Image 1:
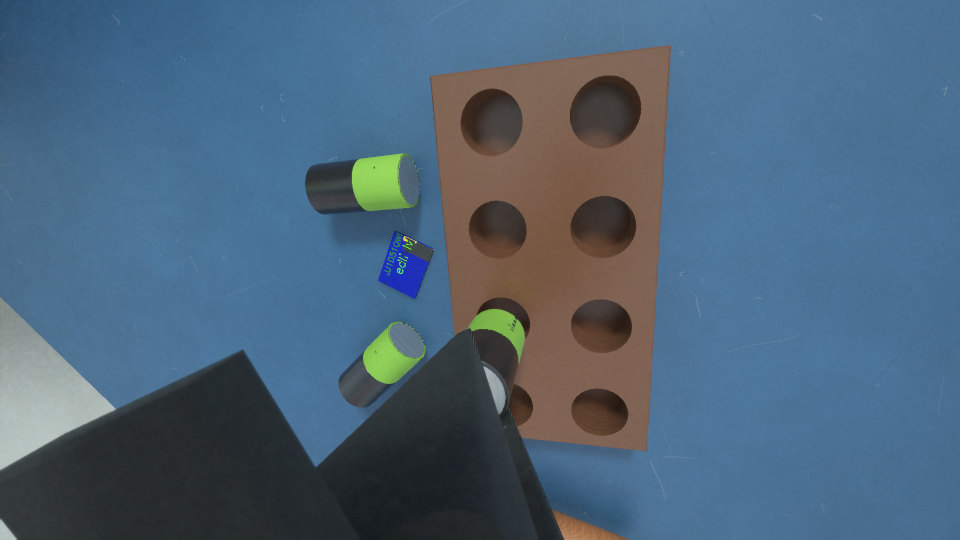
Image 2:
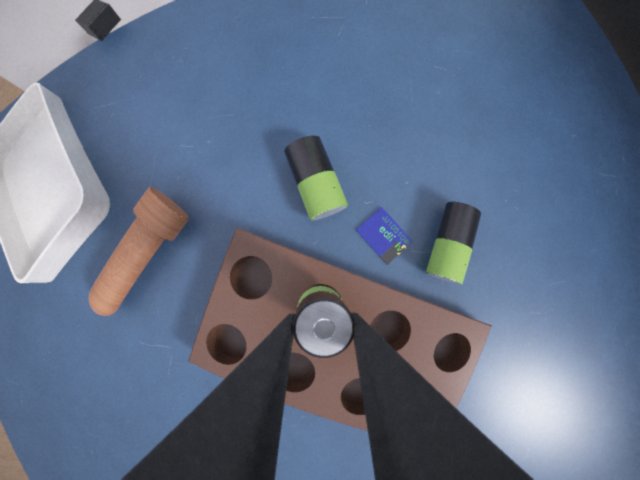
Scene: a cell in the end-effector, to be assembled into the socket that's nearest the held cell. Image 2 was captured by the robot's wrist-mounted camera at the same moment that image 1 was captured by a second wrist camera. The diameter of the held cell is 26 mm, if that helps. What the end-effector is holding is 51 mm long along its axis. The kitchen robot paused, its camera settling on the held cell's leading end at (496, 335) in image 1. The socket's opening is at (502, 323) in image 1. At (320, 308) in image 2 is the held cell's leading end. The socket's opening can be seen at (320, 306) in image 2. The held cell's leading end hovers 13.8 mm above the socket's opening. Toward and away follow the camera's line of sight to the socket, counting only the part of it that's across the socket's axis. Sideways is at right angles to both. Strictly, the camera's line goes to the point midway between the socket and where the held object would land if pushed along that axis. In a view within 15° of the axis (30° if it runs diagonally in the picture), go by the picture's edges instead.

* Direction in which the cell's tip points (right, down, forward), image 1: [0.21, -0.24, 0.95]
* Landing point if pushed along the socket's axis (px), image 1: (502, 323)
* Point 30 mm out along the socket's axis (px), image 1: (489, 352)
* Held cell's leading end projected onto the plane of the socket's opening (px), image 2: (320, 305)
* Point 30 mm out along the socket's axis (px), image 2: (320, 313)
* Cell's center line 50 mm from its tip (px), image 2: (324, 329)
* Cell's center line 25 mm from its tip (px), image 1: (485, 360)
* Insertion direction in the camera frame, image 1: [0.23, -0.28, 0.93]

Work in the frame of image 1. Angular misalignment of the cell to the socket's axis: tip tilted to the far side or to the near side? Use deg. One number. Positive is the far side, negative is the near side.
+3

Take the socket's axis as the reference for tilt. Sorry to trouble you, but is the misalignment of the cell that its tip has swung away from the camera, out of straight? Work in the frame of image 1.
Yes

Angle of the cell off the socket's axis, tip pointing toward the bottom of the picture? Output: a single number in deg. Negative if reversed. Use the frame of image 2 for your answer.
-2

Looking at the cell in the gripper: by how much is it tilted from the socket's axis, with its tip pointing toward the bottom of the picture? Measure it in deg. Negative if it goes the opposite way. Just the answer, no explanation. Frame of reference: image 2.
-2
